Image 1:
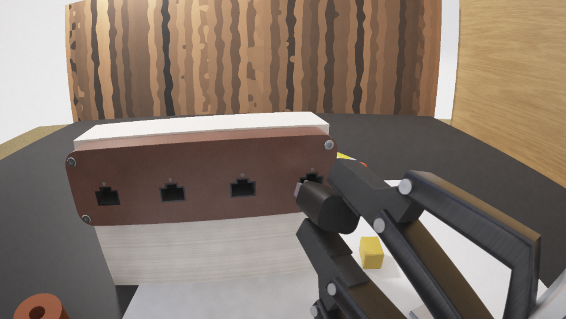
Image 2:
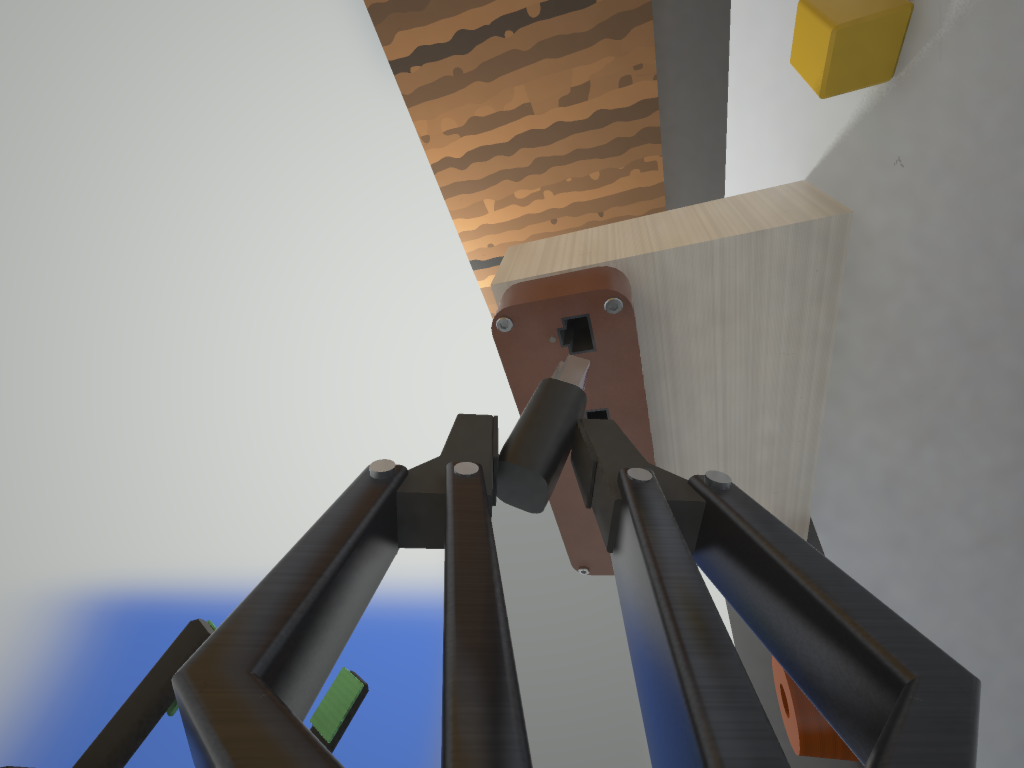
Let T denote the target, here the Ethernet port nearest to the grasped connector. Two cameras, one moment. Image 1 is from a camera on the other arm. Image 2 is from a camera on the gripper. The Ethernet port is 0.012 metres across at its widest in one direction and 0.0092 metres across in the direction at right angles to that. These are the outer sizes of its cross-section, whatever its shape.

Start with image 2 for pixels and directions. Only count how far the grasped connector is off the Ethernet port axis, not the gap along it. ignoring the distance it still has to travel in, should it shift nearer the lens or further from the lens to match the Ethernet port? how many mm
nearer the lens, 6 mm

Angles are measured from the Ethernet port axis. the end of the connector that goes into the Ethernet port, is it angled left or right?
right

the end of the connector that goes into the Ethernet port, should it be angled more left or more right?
left

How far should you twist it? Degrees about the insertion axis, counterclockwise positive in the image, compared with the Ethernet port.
+20

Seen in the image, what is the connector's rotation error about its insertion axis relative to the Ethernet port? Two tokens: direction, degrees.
clockwise 20

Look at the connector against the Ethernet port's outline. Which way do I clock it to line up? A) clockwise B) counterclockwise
B

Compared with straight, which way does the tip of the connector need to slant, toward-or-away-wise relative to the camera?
Away from the camera
